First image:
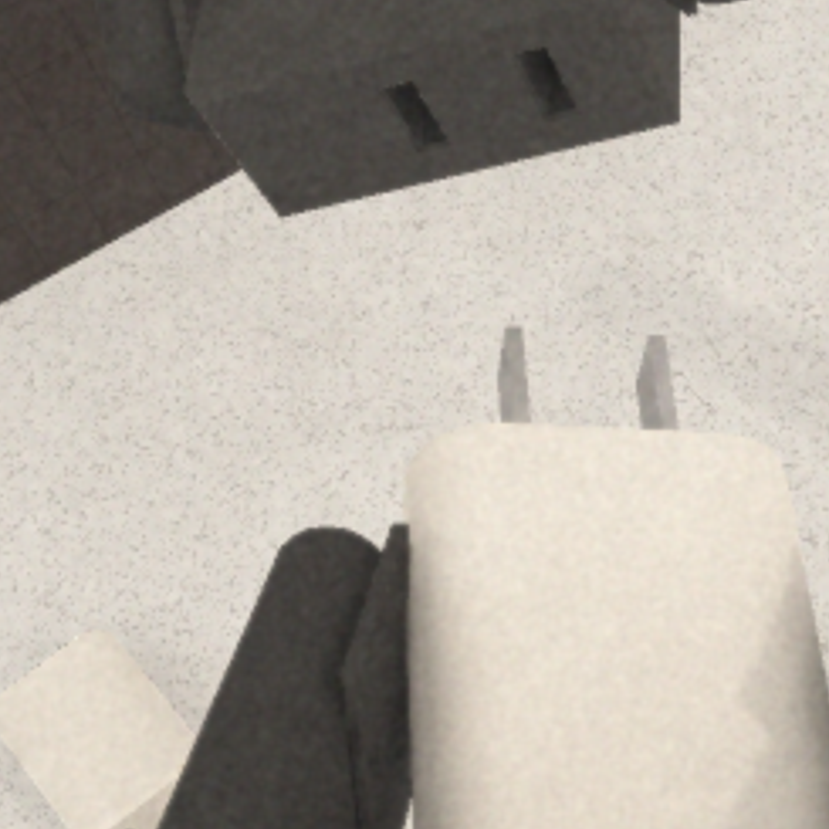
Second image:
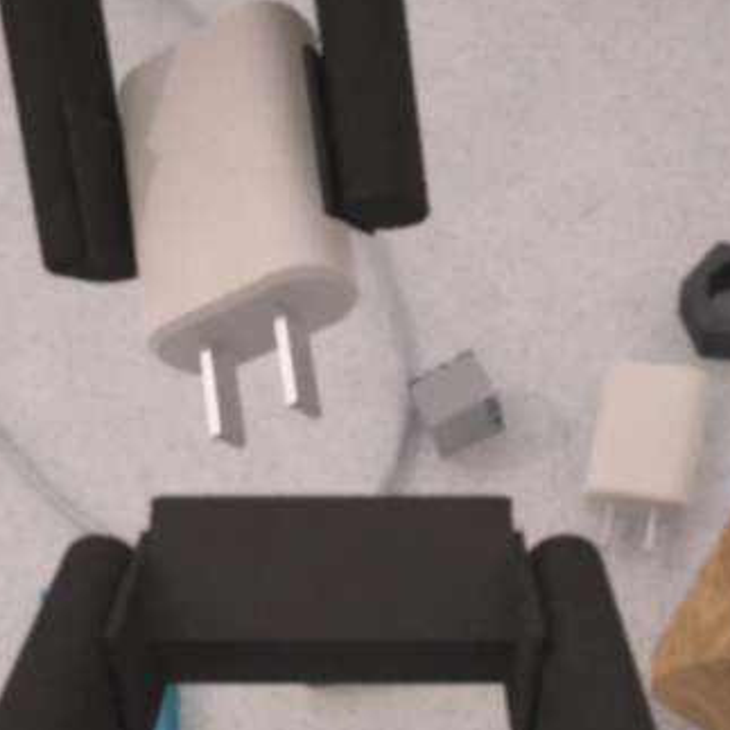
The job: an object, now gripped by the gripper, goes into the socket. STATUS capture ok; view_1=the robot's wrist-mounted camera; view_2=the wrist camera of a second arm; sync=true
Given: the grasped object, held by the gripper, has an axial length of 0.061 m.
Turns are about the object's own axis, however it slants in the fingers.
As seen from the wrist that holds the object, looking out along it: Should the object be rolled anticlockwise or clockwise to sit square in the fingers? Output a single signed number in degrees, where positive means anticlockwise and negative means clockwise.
+11.3

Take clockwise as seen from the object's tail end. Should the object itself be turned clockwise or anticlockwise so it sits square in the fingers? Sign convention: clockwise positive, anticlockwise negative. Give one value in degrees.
-11.3
